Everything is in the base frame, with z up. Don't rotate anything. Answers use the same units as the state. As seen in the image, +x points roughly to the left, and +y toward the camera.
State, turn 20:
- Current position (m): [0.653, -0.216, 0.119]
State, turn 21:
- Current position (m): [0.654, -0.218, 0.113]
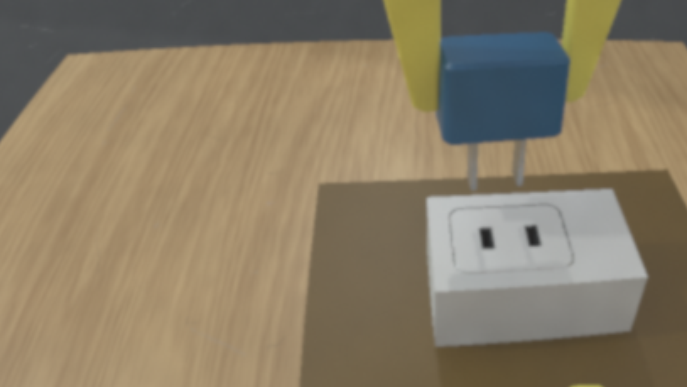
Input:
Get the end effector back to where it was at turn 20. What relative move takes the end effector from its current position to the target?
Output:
[-0.001, 0.002, 0.006]
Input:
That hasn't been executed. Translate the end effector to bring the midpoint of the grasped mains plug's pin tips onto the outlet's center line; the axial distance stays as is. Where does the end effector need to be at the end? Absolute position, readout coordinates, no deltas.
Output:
[0.649, -0.207, 0.113]
